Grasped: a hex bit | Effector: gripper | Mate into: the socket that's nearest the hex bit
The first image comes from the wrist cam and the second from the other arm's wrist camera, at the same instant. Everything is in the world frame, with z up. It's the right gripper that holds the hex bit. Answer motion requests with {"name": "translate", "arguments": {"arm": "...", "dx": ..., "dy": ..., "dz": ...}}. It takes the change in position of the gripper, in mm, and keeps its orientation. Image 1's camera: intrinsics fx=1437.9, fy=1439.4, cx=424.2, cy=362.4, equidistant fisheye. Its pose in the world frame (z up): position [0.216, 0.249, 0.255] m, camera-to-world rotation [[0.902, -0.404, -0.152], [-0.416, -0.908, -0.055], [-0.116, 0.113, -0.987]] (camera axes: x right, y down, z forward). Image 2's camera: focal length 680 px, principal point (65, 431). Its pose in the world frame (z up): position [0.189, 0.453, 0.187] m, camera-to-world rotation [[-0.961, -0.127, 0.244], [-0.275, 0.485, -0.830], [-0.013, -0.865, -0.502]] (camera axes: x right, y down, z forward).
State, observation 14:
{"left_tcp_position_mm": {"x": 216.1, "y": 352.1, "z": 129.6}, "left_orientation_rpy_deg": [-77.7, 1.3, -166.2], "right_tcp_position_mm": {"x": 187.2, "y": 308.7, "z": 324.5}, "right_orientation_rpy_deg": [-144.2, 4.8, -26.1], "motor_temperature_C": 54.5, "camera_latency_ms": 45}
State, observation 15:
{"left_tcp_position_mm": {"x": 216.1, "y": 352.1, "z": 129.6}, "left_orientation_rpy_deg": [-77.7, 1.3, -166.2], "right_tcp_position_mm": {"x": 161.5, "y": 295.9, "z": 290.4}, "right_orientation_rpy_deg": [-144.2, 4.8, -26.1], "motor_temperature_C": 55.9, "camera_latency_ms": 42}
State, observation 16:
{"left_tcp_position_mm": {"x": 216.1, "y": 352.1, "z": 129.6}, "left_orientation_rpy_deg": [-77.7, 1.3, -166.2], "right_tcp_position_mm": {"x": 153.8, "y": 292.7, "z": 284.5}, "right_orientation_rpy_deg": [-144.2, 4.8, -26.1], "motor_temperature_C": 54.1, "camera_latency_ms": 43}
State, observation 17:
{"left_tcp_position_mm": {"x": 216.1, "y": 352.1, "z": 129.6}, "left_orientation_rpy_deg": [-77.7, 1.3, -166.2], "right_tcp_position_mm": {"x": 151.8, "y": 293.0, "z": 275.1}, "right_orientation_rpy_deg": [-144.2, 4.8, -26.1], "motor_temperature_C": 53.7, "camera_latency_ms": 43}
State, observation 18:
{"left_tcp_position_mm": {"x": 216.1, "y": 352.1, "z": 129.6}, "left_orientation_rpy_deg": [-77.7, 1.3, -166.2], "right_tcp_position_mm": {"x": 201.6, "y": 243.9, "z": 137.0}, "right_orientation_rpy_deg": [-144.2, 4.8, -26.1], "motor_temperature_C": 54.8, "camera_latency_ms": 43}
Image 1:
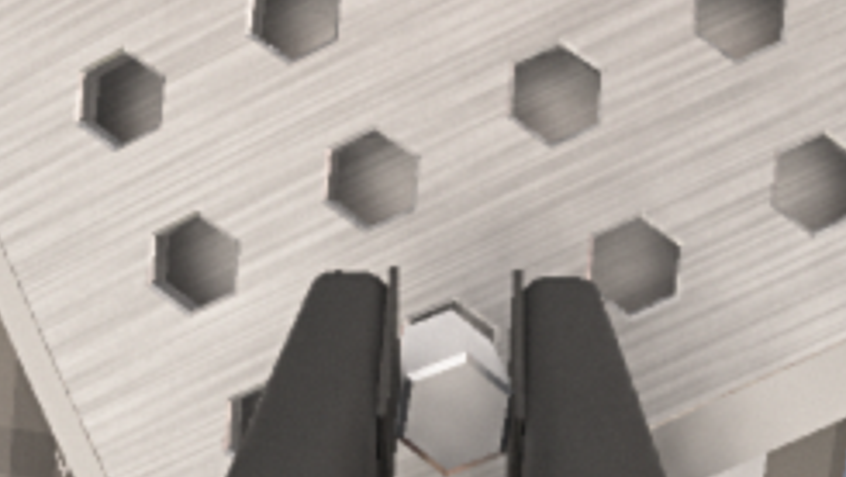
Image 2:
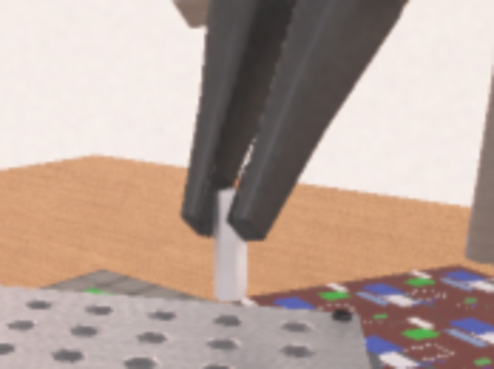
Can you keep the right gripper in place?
{"name": "translate", "arguments": {"arm": "right", "dx": 0.0, "dy": 0.0, "dz": 0.0}}

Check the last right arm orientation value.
[-144.2, 4.8, -26.1]
